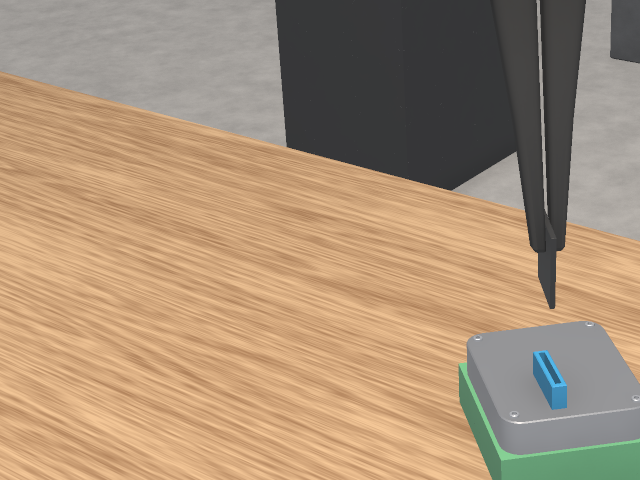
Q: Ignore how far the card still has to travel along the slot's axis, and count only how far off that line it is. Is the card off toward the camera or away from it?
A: away

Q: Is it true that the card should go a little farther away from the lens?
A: No

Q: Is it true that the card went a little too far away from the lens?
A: Yes

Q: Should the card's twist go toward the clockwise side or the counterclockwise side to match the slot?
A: counterclockwise

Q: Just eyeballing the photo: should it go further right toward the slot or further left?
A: It should go further right.

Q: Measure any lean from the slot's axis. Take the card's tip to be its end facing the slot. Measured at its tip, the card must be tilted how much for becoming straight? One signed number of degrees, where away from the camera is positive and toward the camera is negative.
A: -4.6°

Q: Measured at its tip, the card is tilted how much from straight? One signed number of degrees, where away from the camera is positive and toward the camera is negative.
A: +4.6°

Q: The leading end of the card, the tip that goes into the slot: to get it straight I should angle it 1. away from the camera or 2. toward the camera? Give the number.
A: 2
